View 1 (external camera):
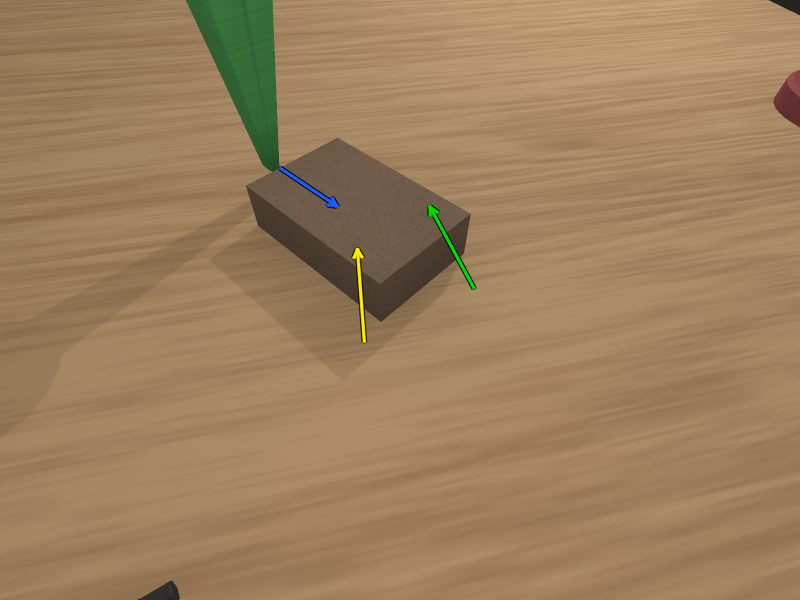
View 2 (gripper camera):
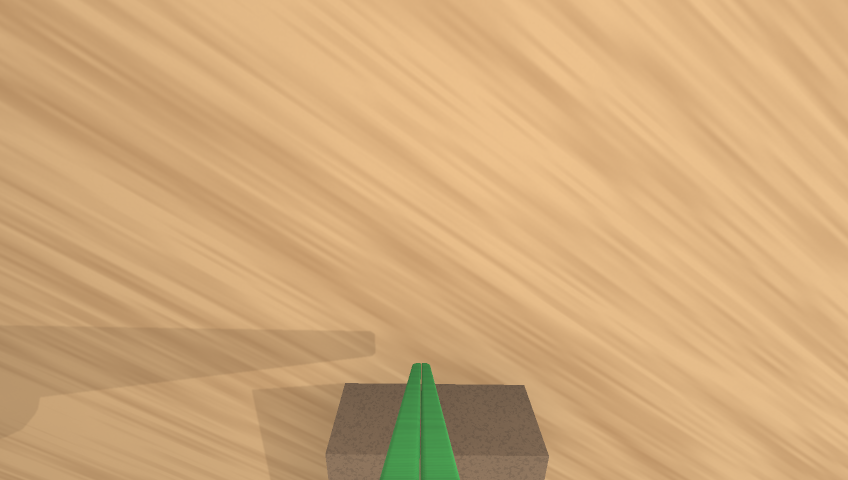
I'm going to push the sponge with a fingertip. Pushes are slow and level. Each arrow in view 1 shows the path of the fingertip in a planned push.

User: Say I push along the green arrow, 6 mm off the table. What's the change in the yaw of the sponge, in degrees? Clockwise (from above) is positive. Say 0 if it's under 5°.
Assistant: -33
